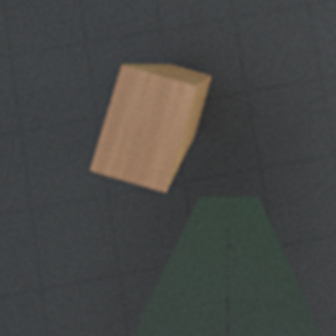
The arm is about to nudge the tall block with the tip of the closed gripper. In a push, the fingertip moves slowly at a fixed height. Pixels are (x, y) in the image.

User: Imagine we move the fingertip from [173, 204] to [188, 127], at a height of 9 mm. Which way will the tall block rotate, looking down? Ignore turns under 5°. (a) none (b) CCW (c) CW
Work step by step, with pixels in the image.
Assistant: In the image, it goes mostly up.
The center of mass is at [167, 110]. Projected to the push's height, it's at [179, 101].
The push's line passes right of the center of mass.
Pushing up, right of the center of mass, turns it counterclockwise.
Answer: b
